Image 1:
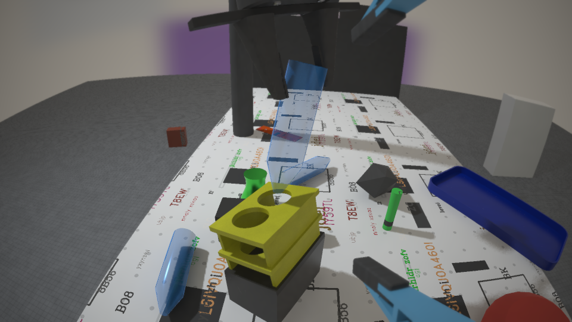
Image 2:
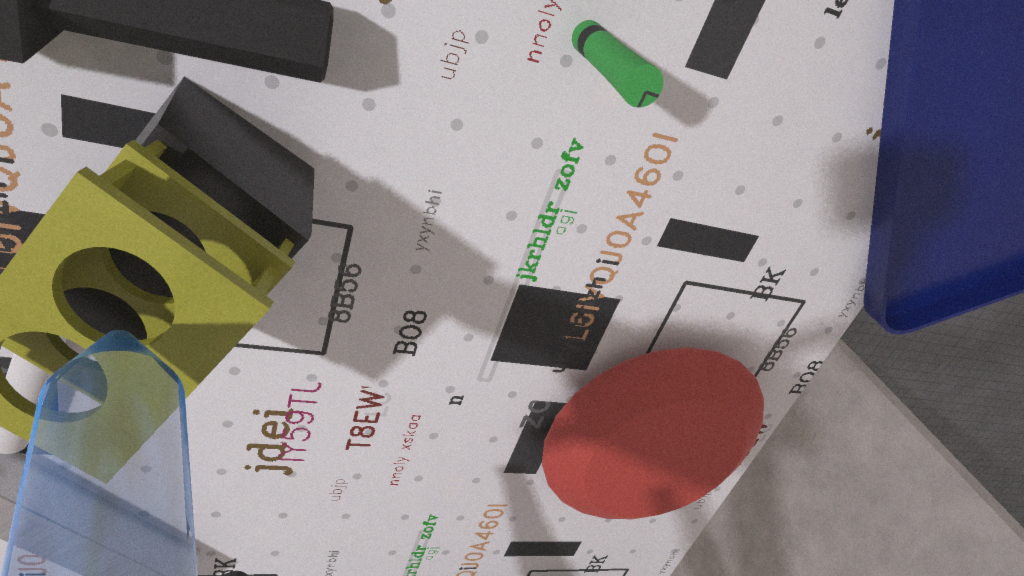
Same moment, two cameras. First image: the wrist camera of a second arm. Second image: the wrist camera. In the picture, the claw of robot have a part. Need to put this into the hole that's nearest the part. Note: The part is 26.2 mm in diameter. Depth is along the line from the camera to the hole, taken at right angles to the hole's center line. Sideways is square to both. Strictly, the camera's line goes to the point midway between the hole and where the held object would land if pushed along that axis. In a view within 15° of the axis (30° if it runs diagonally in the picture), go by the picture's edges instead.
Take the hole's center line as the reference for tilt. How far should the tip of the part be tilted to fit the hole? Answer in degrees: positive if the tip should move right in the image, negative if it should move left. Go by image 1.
+22°
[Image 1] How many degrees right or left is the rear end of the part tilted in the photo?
22° right.
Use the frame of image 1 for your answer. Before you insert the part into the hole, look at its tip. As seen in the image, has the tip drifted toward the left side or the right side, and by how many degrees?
The left side, 22 degrees
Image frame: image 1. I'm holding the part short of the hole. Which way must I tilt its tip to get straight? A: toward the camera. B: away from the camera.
A
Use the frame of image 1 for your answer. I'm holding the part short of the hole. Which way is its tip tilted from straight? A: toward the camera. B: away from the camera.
B
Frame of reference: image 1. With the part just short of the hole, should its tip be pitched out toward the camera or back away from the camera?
Out toward the camera
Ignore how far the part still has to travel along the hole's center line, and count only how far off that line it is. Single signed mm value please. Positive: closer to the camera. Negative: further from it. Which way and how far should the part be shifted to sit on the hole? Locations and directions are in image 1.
-7
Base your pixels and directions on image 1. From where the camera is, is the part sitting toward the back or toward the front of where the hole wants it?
front
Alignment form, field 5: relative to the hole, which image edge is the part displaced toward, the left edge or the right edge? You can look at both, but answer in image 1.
Right edge
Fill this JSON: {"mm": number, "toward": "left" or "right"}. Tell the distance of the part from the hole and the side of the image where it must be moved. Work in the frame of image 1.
{"mm": 3, "toward": "left"}
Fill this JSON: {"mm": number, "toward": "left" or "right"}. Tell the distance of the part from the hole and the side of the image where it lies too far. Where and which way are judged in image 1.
{"mm": 3, "toward": "right"}
